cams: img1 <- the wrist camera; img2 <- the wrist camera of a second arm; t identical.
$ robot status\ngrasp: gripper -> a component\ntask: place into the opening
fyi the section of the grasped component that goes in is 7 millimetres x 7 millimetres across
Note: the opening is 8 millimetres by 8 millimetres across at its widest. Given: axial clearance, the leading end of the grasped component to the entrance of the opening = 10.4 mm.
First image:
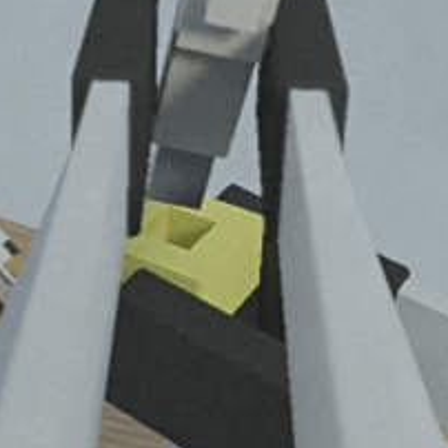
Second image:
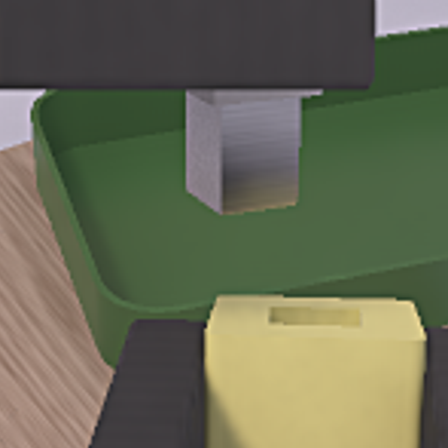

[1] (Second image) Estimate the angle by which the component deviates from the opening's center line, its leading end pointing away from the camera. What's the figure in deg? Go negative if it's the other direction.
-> 12
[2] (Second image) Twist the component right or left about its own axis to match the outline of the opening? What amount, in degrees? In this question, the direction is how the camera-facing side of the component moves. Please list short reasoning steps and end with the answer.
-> Across its leading end, its midline runs from (202, 203) to (278, 193)
Matched to the opening, that would run from (199, 197) to (282, 199)
So it's rolled about 28° right
So: Left, 28°
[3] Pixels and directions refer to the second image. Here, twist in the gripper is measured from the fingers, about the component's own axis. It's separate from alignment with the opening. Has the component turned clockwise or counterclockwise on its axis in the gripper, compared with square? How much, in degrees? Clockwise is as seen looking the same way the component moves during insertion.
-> Clockwise, 1°
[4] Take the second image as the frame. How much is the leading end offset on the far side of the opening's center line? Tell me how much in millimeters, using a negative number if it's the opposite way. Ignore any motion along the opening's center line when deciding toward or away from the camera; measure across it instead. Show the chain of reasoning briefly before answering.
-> The second image: leading end at (241, 198), opening at (315, 316)
The first image: leading end at (174, 189), opening at (178, 227)
Let g be the gap along the axis, d the offset away from the second image's camera, and s the offset to the right in the second image
s ≈ -6.6 mm
In the second image it looks 9.6 mm out along the axis: 0.98 g + 0.19 d = 9.6
In the first image it looks -0.7 mm across the axis (right is positive): -0.88 d + 0.47 s = -0.7
Solving: g = 10.3 mm, d = -2.7 mm
So: -2.7
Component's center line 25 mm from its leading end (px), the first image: (219, 19)
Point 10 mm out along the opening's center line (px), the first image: (180, 163)
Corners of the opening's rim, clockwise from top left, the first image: (137, 231), (168, 205), (217, 222), (188, 250)
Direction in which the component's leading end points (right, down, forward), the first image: [-0.20, 0.86, 0.47]
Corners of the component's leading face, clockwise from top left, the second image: (185, 191), (260, 181), (297, 205), (220, 216)
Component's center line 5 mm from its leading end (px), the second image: (241, 140)
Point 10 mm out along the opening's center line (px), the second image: (318, 200)
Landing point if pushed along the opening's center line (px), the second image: (238, 320)
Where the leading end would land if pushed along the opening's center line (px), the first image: (171, 257)
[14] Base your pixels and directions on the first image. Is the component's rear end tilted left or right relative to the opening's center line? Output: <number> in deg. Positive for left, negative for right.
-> -11
